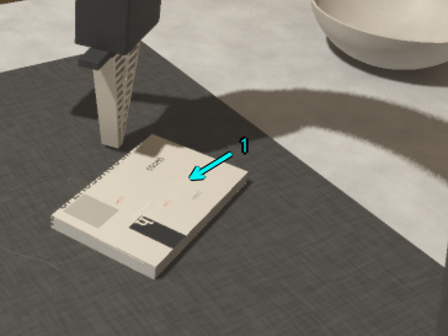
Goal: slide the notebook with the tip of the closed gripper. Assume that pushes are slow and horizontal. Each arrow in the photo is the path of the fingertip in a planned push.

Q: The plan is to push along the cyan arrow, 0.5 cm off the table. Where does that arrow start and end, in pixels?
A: From [229, 154] to [192, 177]

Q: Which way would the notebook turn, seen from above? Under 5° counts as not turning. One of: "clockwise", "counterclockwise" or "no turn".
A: no turn
